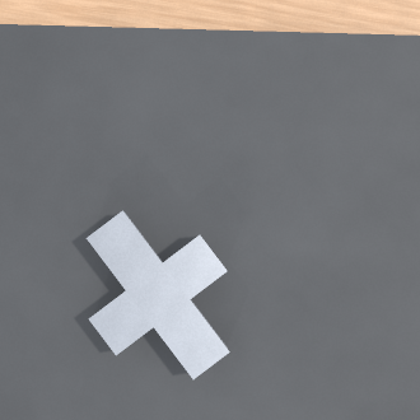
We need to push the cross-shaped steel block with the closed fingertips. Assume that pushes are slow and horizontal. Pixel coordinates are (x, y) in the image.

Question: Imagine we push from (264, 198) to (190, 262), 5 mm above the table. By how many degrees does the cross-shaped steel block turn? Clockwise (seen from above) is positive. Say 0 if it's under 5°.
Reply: 0
